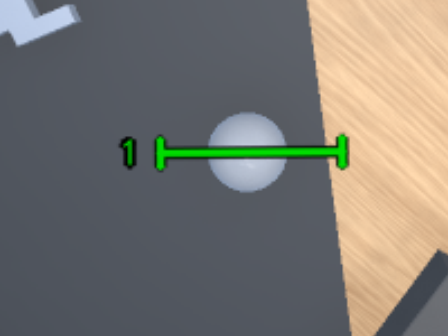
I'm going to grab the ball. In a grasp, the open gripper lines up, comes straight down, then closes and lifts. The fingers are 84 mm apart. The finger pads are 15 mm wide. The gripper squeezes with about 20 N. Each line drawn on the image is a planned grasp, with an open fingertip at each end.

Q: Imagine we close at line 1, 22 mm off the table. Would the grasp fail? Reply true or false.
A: false
